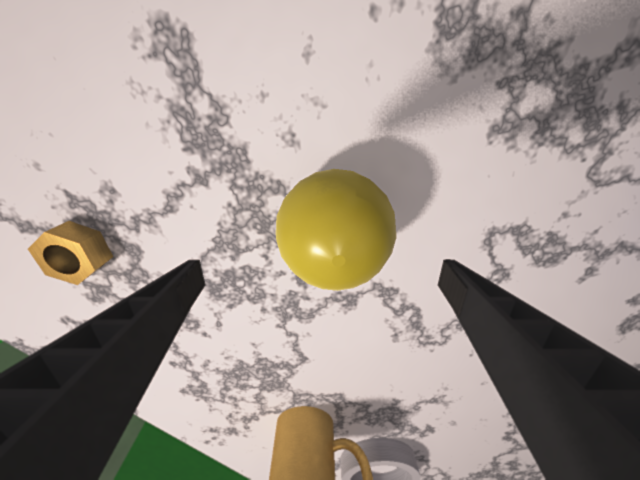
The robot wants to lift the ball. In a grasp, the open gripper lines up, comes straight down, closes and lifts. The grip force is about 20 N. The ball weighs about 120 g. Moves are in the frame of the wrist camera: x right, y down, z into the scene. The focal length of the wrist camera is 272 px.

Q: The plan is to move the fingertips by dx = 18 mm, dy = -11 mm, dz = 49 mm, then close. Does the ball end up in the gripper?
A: No

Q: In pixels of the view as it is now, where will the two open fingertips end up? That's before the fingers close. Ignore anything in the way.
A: [279, 238] and [433, 238]

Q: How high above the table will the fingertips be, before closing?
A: 61 mm

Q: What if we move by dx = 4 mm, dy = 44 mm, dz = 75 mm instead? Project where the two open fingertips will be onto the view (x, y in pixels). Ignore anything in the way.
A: [263, 330] and [392, 330]

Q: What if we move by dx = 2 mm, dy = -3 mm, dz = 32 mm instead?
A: [238, 258] and [413, 258]

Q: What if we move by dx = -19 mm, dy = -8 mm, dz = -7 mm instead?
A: [129, 250] and [387, 250]

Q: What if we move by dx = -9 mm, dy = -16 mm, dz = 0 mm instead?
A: [177, 225] and [414, 225]
